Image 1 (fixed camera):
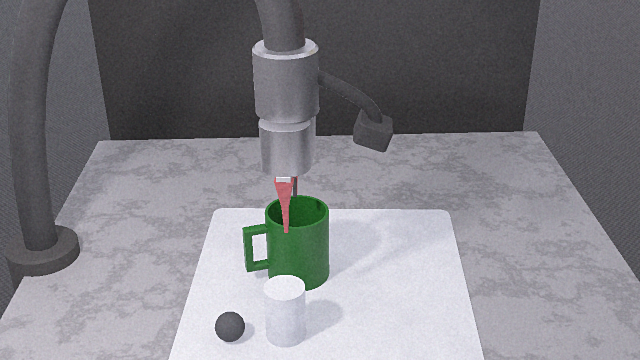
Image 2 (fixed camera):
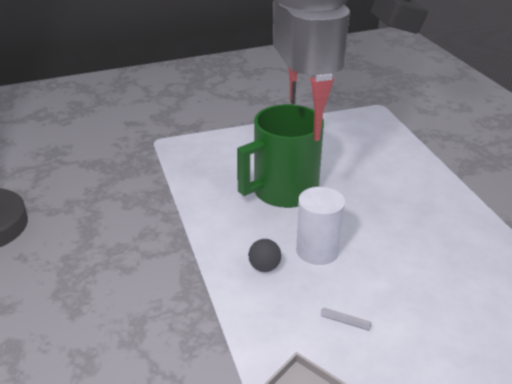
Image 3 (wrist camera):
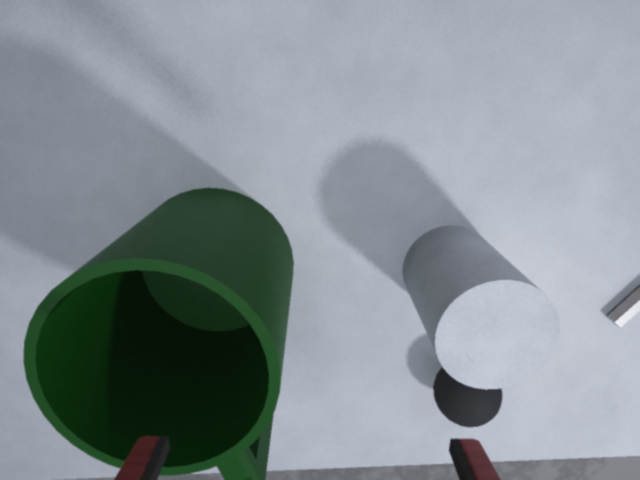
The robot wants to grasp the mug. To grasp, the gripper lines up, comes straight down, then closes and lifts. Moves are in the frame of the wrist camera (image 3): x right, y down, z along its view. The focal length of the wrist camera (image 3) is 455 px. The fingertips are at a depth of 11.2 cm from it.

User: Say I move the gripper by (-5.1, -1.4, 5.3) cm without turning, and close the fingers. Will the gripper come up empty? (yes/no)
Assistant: yes

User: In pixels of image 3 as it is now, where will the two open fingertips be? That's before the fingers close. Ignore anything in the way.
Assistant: (76, 338) and (266, 340)

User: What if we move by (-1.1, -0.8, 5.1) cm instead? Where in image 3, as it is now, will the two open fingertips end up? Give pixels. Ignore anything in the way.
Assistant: (185, 356) and (378, 358)

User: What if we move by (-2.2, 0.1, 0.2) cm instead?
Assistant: (83, 440) and (358, 442)

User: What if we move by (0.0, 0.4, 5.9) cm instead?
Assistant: (221, 383) and (404, 385)
